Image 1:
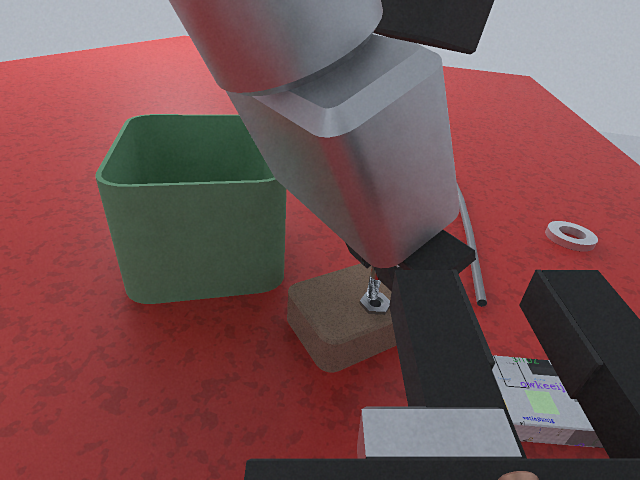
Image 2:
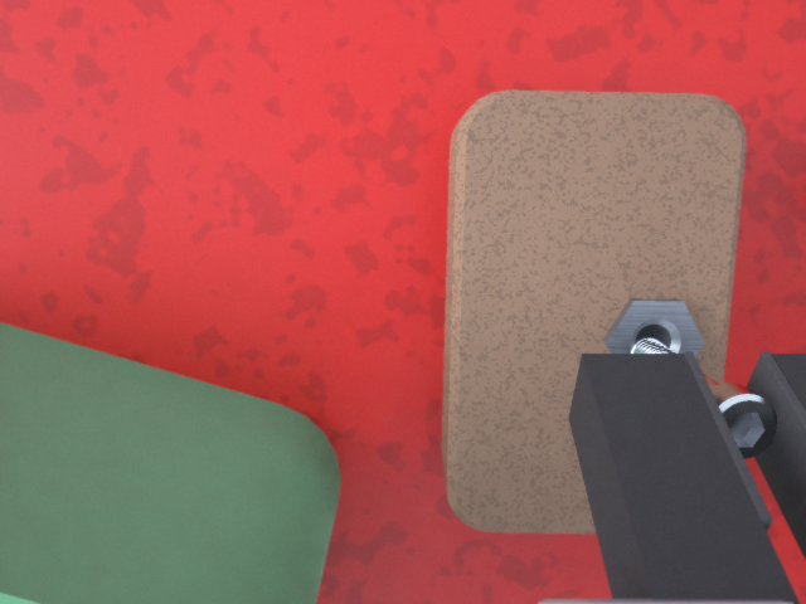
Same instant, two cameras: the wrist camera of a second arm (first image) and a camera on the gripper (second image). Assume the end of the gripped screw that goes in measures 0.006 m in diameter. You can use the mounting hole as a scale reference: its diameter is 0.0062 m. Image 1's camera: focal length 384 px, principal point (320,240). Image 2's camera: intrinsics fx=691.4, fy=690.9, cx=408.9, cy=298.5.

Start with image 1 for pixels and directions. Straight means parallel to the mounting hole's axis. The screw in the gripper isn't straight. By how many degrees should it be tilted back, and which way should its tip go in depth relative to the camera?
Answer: 6°, tip toward the camera

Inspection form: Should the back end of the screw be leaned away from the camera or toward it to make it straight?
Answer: The back end should be leaned 6° away from the camera.

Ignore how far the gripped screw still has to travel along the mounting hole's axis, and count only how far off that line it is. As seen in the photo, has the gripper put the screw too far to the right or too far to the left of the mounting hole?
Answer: It has put it too far to the left.

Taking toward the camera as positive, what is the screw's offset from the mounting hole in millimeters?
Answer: -1 mm

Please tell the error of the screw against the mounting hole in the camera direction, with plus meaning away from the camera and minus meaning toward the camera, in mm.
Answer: +1 mm

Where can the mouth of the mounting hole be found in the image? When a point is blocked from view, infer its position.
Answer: (375,301)

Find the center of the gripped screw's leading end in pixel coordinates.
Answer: (371,296)

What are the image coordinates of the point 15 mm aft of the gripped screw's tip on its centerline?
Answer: (375,275)

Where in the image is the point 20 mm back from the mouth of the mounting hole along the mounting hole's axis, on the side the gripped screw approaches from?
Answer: (381,271)

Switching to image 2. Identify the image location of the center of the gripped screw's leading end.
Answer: (647,354)

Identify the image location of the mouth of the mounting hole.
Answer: (655,343)

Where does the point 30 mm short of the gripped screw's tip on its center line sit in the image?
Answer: (744,429)

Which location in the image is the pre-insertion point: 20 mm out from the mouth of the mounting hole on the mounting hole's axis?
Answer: (704,375)

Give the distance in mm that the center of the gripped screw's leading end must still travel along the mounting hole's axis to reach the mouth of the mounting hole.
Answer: 2 mm

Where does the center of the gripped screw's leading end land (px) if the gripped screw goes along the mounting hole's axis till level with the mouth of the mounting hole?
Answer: (642,350)

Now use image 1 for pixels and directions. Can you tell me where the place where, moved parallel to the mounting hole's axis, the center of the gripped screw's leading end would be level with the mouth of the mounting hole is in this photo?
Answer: (371,299)

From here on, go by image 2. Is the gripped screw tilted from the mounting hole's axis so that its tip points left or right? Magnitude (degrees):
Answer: left, 4 degrees

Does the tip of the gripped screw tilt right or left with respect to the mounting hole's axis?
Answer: left
